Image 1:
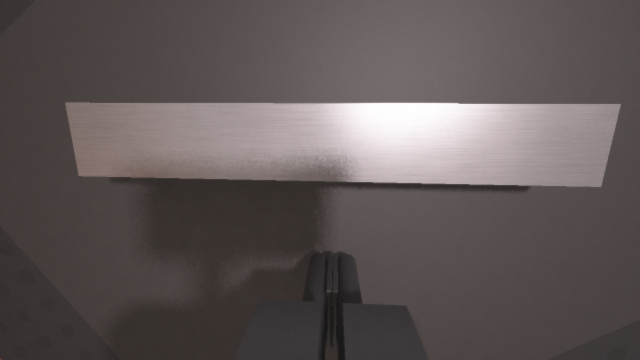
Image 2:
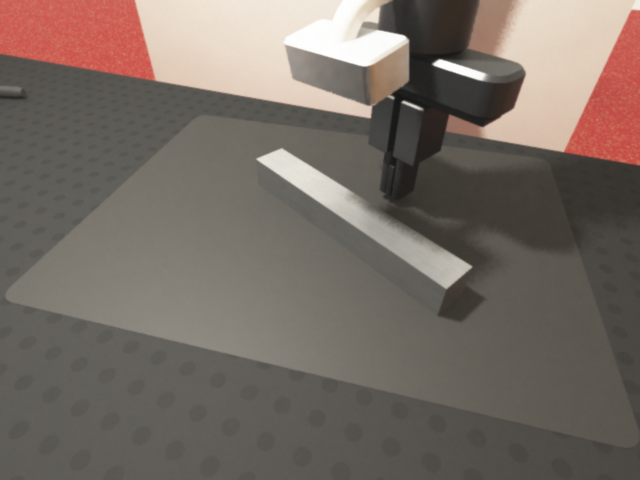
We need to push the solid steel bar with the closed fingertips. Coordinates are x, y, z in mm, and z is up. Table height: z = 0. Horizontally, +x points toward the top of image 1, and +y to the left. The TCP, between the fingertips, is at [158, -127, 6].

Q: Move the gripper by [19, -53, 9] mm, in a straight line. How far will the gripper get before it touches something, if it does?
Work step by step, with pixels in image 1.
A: Path of the gripper's tip: [332, 275] to [462, 250]
Height above the table: 6 mm to 16 mm
Nothing is in the way.
Answer: All the way

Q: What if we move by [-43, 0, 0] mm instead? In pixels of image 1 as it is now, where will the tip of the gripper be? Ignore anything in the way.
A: [331, 353]
